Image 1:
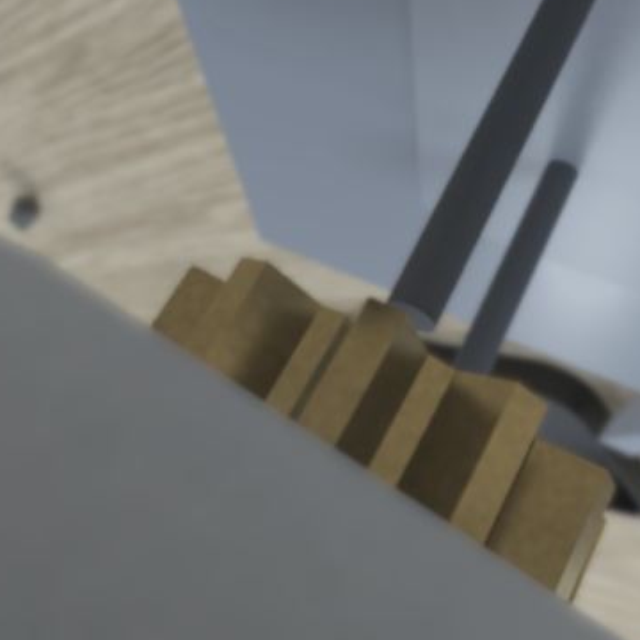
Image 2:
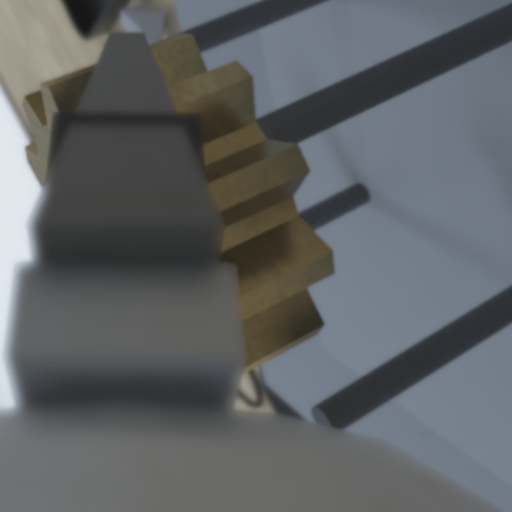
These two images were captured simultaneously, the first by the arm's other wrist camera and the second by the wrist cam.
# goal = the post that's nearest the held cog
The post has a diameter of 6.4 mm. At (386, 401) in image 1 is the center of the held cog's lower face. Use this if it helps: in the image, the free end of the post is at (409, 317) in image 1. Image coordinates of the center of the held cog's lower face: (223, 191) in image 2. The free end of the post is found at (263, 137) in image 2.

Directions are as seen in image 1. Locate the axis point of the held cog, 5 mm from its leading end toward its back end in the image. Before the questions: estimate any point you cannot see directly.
(363, 443)
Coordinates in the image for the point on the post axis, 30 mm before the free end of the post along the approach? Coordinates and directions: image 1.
(285, 563)
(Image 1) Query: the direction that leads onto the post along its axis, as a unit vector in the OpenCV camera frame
[0.45, -0.81, 0.38]
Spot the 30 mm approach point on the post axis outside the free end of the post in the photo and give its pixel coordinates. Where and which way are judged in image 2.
(97, 214)
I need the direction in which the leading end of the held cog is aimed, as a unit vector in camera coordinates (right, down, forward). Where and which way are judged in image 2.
[0.88, -0.36, 0.32]
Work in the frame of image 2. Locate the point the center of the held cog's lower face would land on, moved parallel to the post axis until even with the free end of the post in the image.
(285, 161)
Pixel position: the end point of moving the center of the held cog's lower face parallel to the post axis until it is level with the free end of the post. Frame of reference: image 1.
(432, 308)
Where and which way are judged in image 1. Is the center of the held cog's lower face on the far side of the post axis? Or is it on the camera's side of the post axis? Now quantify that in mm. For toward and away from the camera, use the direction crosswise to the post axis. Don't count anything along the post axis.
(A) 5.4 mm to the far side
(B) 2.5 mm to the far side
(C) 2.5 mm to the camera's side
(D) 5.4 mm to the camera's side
D
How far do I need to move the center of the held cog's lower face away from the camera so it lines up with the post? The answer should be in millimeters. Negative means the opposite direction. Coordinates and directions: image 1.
+5.4
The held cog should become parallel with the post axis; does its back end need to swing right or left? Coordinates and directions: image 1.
Right
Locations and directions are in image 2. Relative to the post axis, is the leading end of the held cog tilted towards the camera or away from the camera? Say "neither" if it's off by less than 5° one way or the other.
neither
